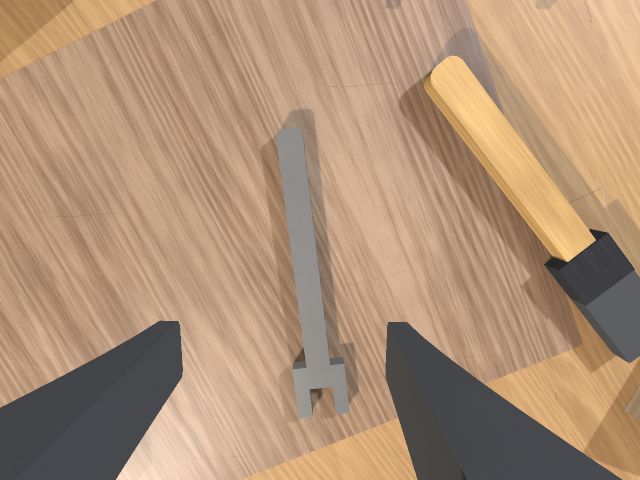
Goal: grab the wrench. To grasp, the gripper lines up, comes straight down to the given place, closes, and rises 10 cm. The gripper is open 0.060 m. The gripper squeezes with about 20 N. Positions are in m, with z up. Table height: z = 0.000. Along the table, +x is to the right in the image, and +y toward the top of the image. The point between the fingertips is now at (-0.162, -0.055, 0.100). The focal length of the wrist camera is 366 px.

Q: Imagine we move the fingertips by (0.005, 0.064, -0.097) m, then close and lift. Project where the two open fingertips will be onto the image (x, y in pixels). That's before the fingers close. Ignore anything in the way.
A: (251, 146) and (366, 147)

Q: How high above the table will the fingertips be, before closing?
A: 0.003 m

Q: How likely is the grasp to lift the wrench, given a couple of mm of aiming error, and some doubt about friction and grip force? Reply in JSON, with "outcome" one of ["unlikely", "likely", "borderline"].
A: {"outcome": "likely"}

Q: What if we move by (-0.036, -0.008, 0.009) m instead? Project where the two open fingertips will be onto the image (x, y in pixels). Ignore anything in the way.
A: (40, 390) and (260, 391)

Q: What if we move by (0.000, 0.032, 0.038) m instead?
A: (88, 277) and (431, 279)

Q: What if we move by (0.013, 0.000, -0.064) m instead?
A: (261, 283) and (390, 283)
